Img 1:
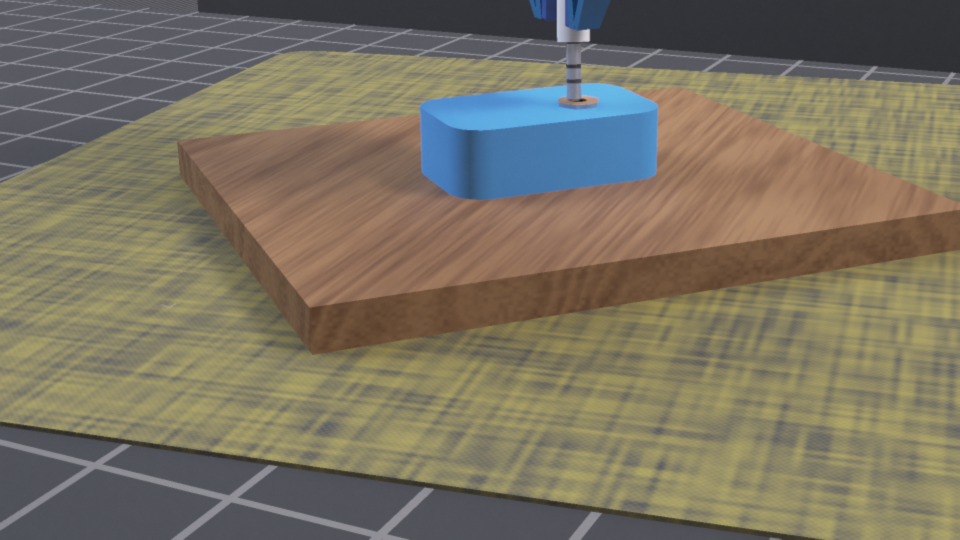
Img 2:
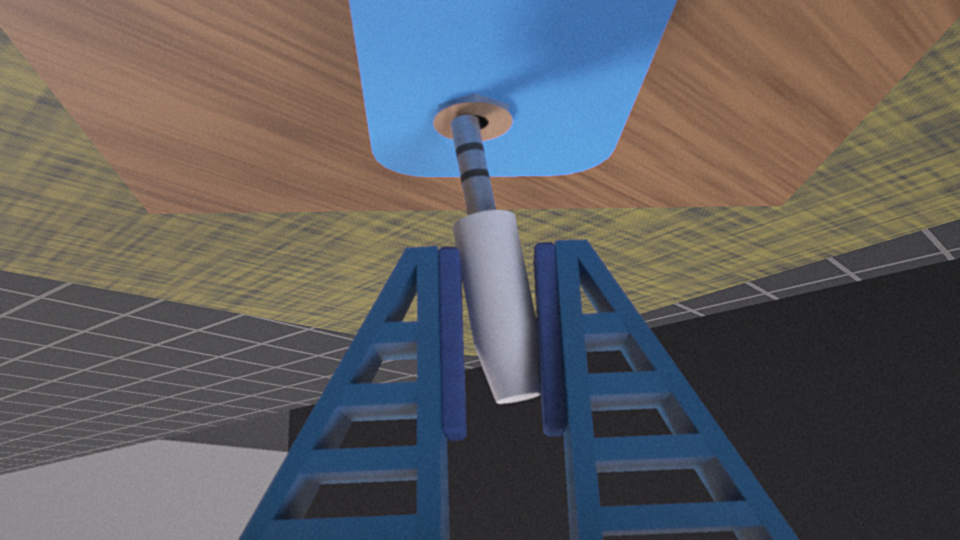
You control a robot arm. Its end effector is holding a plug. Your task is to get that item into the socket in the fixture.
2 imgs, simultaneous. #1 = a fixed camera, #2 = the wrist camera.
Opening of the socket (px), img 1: (578, 100)
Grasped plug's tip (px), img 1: (574, 100)
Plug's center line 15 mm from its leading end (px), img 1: (573, 37)
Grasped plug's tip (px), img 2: (463, 118)
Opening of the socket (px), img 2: (473, 122)
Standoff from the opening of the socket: 0.3 mm
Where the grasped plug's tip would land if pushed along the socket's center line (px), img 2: (463, 115)
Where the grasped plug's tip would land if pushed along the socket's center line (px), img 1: (574, 102)
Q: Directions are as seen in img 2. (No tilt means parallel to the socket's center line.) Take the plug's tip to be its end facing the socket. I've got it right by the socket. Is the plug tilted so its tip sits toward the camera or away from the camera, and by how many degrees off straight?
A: Tip toward the camera, 3°
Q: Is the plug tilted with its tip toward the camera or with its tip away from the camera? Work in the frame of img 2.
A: It's tilted 3° with its tip toward the camera.
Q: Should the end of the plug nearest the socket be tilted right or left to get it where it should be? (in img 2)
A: right
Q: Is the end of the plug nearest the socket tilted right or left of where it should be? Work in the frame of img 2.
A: left
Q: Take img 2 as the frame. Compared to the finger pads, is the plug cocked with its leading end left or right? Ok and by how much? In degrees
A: Left, 8°
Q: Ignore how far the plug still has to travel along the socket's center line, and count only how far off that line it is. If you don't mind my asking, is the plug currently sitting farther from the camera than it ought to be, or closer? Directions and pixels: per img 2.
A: closer
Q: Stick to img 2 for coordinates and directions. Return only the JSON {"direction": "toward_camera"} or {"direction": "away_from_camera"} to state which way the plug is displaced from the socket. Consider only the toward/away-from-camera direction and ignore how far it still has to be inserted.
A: {"direction": "toward_camera"}
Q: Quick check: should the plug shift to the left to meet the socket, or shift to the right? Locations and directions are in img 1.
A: It should shift to the right.
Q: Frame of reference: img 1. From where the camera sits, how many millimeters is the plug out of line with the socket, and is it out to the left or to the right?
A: 1.0 mm, to the left
